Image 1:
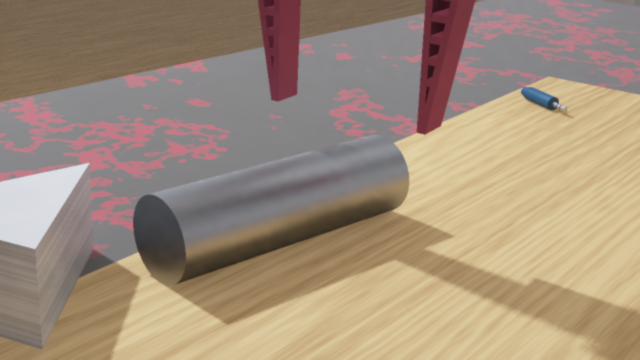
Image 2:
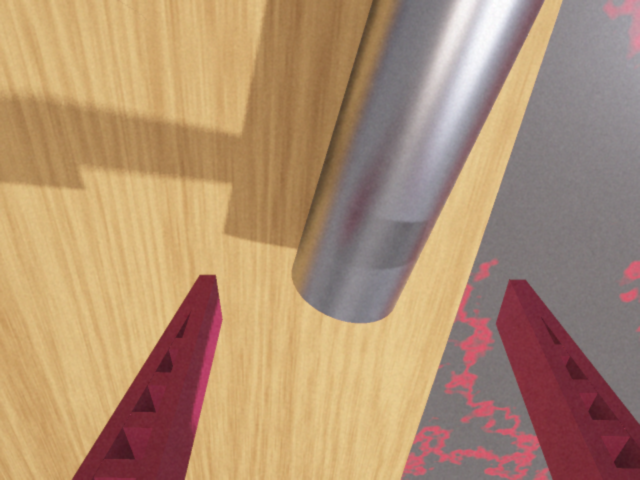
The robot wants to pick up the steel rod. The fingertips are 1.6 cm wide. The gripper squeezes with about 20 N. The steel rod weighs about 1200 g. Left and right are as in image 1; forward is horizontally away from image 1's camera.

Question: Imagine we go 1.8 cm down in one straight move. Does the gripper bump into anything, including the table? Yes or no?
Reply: No
